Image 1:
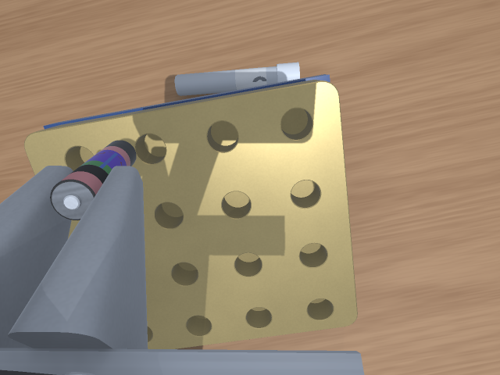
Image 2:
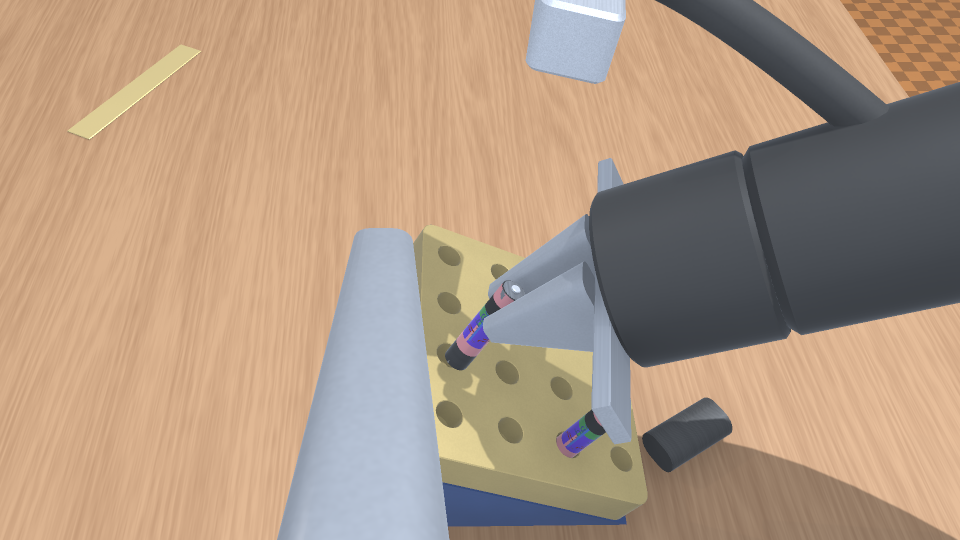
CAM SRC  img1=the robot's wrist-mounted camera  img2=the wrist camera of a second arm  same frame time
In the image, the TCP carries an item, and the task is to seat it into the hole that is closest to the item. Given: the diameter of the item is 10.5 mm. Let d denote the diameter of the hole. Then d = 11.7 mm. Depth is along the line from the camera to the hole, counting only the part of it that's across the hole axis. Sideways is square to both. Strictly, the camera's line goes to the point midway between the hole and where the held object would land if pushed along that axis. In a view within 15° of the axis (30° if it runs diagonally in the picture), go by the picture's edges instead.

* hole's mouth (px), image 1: (150, 149)
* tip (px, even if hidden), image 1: (121, 154)
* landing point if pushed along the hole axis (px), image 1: (129, 149)
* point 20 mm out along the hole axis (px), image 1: (132, 162)
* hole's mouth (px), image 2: (449, 355)
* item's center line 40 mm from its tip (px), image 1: (79, 194)
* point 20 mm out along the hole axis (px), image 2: (472, 329)
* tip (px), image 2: (456, 360)
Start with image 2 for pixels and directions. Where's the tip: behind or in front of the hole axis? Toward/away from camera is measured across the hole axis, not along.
in front
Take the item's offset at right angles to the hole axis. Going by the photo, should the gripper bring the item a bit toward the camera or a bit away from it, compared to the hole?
A bit away from the camera, 7 mm.
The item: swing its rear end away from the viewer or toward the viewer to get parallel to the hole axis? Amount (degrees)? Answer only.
toward, 6°
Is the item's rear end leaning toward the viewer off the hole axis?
no
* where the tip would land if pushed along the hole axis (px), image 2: (446, 370)
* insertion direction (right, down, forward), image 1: [0.01, -0.32, 0.95]
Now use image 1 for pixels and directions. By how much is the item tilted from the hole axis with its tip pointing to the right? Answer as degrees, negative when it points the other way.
-6
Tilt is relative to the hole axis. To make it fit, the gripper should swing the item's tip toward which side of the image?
Right
